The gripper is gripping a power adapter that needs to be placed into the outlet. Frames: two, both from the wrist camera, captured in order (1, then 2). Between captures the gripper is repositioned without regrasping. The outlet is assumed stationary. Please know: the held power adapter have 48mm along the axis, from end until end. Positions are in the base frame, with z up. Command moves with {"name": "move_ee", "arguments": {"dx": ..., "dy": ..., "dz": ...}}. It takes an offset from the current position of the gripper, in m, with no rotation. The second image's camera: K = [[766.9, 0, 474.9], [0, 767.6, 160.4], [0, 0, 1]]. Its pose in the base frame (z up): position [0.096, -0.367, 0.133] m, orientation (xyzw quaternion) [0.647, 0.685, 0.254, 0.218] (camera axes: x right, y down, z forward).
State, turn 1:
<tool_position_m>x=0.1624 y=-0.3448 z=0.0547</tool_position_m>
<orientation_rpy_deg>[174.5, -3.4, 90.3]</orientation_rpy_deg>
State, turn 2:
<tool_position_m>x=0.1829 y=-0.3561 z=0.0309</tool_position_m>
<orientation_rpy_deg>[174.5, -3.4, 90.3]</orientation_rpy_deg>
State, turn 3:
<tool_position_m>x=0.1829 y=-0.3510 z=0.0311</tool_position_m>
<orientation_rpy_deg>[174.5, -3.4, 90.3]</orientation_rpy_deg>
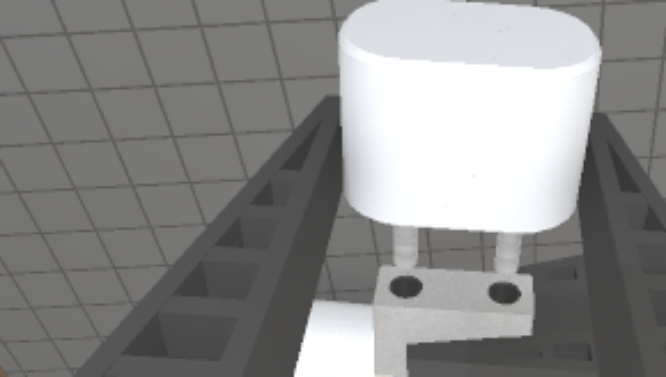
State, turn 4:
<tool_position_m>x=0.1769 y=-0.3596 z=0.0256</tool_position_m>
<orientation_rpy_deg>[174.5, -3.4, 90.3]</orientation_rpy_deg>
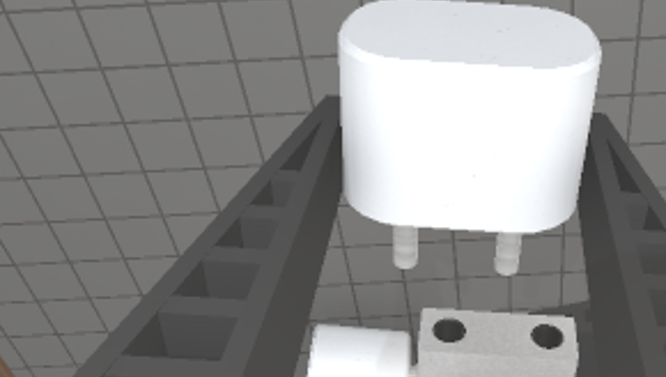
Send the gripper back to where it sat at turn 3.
{"name": "move_ee", "arguments": {"dx": 0.0060, "dy": 0.0086, "dz": 0.0055}}
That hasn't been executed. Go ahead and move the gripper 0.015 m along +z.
{"name": "move_ee", "arguments": {"dx": 0.0000, "dy": 0.0000, "dz": 0.0150}}
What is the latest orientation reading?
[174.5, -3.4, 90.3]
